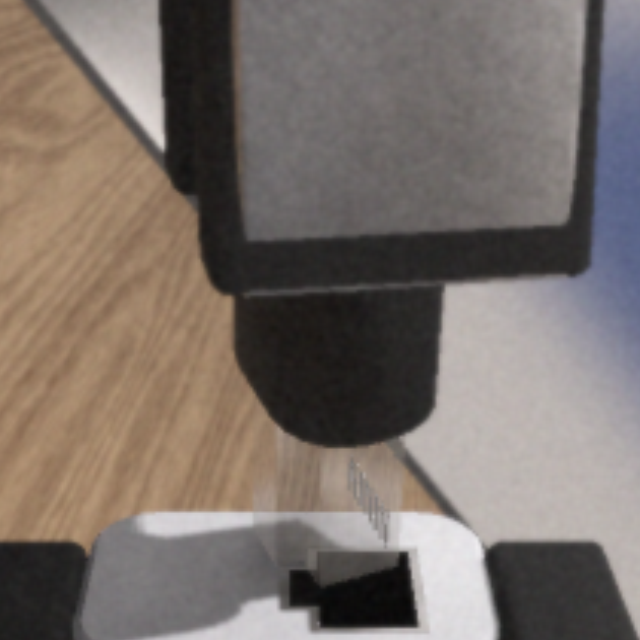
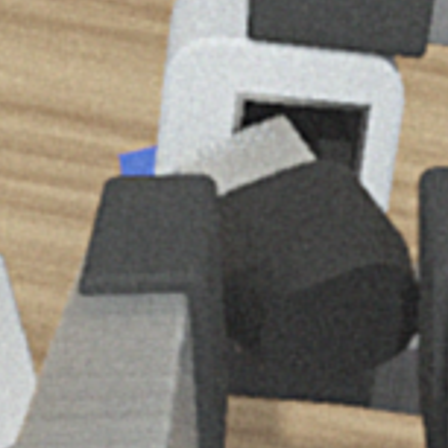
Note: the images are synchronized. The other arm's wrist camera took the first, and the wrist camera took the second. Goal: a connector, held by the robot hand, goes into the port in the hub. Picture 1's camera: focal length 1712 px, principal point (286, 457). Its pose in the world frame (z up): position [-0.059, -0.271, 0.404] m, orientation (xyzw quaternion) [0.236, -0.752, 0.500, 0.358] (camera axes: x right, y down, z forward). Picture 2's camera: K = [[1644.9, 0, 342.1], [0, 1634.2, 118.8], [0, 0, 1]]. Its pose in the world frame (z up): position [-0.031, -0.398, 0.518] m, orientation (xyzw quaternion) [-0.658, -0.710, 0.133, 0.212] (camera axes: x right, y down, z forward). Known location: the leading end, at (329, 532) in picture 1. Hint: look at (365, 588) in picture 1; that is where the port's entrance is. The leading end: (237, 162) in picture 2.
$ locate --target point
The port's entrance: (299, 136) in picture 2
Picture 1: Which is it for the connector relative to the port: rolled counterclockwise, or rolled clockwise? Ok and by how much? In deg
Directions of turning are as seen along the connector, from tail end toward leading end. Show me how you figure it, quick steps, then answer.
Across its leading end, its midline runs from (277, 545) to (380, 519)
Matched to the port, that would run from (273, 532) to (384, 532)
So it's rolled about 22° counterclockwise
So: 22 deg counterclockwise
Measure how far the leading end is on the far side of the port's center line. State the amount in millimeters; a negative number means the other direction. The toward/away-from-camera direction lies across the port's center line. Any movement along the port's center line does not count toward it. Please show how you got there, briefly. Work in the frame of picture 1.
Picture 1: leading end at (329, 532), port at (365, 588)
Picture 2: leading end at (237, 162), port at (299, 136)
Let g be the gap along the axis, d the offset away from picture 1's camera, and s the offset to the right in picture 1
s ≈ -2.9 mm
In picture 1 it looks 4.4 mm out along the axis: 0.88 g + 0.47 d + 0.01 s = 4.4
In picture 2 it looks -6.4 mm across the axis (right is positive): -0.97 d + 0.23 s = -6.4
Solving: g = 1.9 mm, d = 5.9 mm
So: 5.9
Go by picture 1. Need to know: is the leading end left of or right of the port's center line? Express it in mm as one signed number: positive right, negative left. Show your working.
Leading end at (329, 532), port at (365, 588)
Gap along the axis ≈ 1.8 mm
Pushed straight in, it lands at (329, 552)
Its miss has a component of 37.0 px left
Scale that way ≈ 12.83 px/mm
Offset = 37.0 / 12.83 = 2.9 mm
So: -2.9
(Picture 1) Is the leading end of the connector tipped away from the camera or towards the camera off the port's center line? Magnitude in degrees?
15 deg away
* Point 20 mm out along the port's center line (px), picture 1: (370, 341)
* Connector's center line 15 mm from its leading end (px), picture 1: (333, 379)
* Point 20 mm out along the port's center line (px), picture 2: (306, 223)
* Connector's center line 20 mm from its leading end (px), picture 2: (295, 253)
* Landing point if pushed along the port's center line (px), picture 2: (237, 154)
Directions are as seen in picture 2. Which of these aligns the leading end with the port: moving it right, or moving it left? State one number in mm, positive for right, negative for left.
6.4
